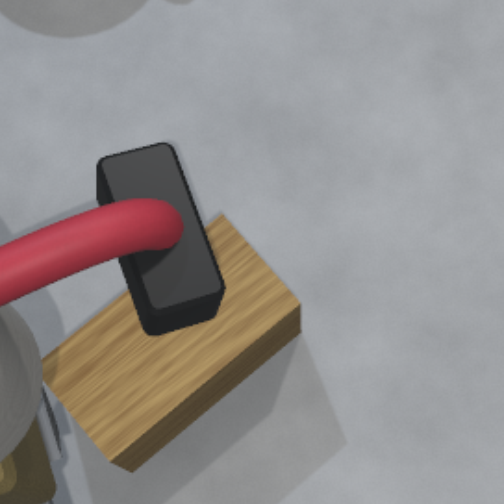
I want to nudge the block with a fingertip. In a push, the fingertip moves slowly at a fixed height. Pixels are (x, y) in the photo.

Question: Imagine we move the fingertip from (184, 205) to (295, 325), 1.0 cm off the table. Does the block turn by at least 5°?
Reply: Yes.
